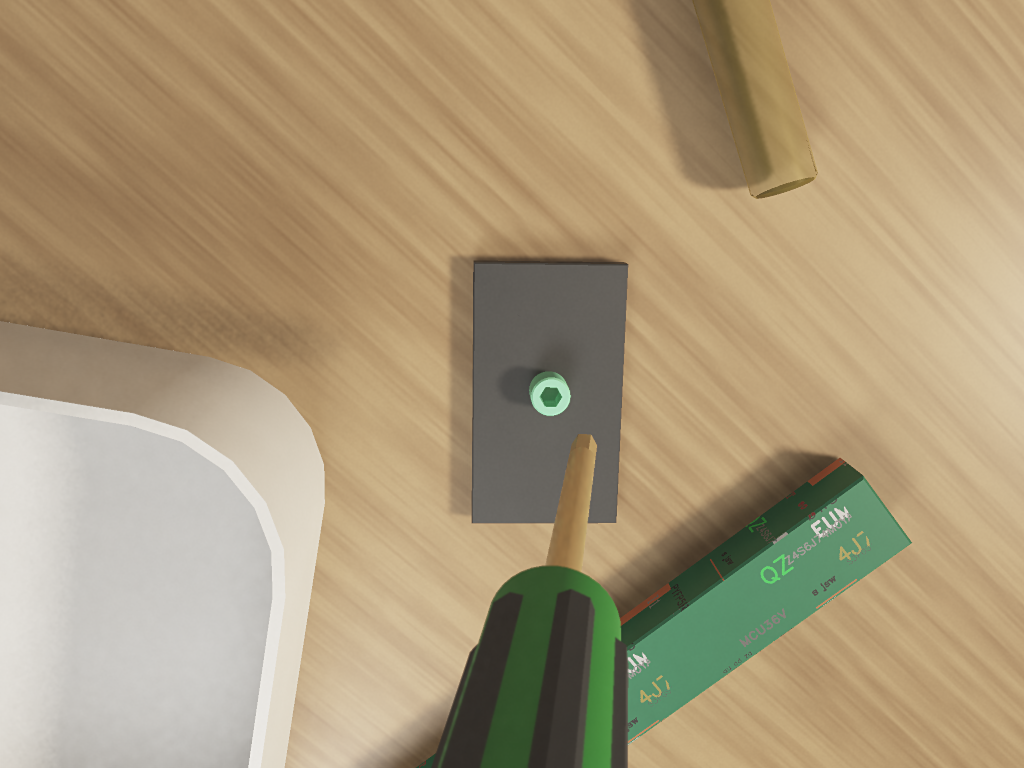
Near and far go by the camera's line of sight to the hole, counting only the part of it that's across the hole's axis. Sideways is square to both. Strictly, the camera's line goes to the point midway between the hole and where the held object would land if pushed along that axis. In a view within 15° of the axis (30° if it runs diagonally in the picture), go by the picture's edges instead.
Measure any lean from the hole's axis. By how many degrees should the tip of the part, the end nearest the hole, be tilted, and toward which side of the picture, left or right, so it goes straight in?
9° to the left
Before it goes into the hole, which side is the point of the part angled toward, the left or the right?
It's angled toward the right.
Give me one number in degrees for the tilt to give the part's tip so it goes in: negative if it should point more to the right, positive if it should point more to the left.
+9°
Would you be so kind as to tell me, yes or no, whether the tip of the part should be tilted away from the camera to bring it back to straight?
No
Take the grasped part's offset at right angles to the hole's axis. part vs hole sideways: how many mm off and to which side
3.0 mm, right
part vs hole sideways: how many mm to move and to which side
3.0 mm, left
